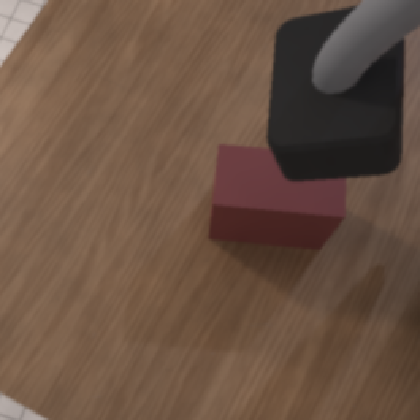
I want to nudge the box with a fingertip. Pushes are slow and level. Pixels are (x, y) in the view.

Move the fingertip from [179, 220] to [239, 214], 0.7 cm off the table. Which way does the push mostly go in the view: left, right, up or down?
right

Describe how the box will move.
It slides along with almost no turn.
